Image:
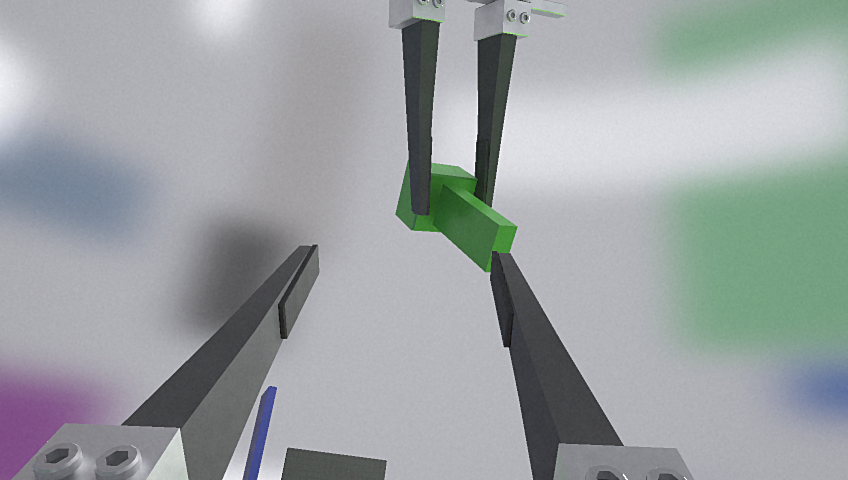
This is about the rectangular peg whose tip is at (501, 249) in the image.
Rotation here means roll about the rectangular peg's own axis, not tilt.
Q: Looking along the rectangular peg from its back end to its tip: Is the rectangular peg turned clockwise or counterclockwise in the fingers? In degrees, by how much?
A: counterclockwise, 5°

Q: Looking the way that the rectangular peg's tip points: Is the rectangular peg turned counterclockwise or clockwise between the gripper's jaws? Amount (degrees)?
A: counterclockwise, 5°

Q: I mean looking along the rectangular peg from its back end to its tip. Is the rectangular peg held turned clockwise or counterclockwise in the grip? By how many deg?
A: counterclockwise, 5°
